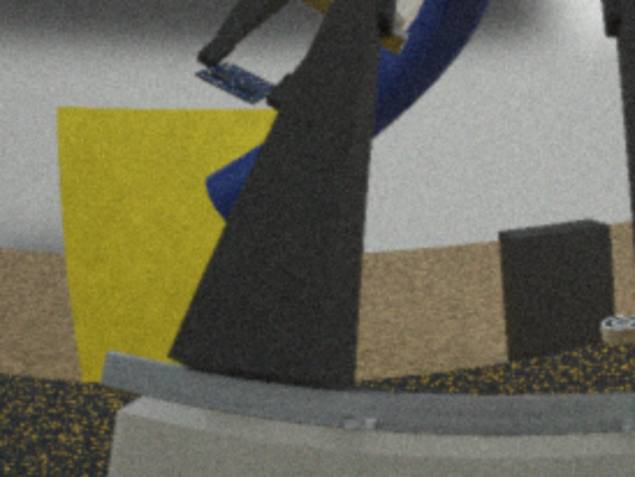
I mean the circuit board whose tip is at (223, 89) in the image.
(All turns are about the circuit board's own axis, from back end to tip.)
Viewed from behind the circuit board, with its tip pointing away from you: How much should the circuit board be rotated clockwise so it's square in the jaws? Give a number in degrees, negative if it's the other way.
-4
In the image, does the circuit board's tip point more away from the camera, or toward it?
Toward
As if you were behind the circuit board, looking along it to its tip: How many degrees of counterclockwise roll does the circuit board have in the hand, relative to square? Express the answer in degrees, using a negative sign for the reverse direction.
-4
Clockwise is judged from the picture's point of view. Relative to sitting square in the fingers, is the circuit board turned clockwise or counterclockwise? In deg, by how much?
Counterclockwise, 4 deg
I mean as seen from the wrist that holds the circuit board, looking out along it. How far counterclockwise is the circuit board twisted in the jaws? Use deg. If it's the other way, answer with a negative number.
-4
